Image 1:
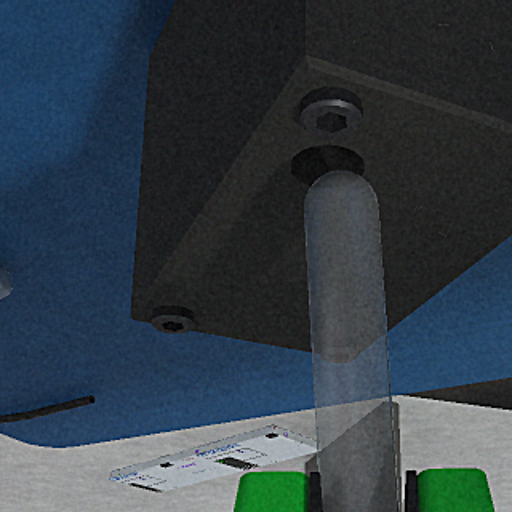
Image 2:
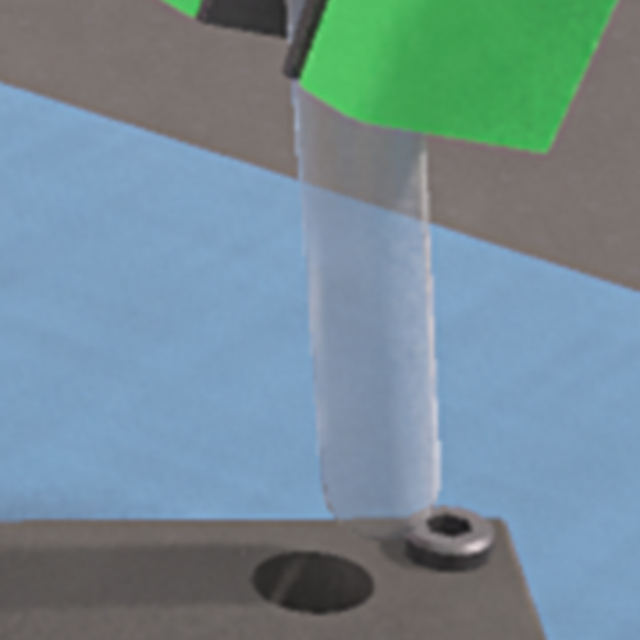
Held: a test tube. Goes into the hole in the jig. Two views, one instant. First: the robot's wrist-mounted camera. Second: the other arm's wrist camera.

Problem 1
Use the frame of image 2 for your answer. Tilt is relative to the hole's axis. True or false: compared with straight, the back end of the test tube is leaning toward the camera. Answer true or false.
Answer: true
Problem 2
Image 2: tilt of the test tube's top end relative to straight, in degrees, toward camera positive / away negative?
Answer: +9°
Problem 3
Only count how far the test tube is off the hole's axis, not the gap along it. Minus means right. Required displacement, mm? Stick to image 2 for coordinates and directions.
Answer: 4.6 mm
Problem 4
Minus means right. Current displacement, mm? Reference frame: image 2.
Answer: -4.6 mm
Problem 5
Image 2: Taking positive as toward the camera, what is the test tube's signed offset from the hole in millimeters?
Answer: -1.8 mm
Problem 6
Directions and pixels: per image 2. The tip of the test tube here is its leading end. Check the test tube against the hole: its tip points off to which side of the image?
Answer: Right
